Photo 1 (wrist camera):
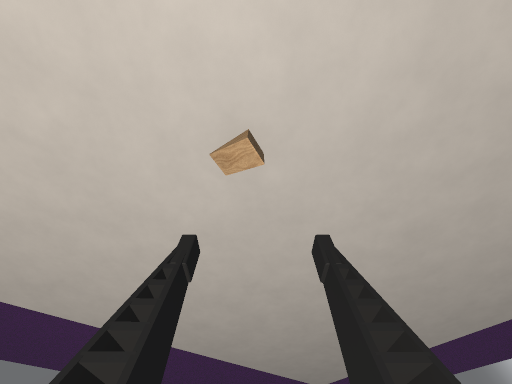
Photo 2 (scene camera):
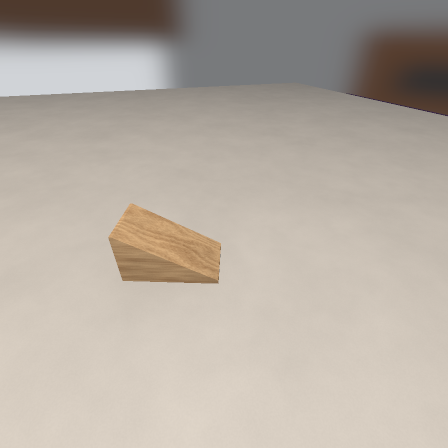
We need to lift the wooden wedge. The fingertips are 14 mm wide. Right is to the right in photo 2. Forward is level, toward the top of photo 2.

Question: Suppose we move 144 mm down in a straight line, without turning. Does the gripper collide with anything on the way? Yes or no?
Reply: No
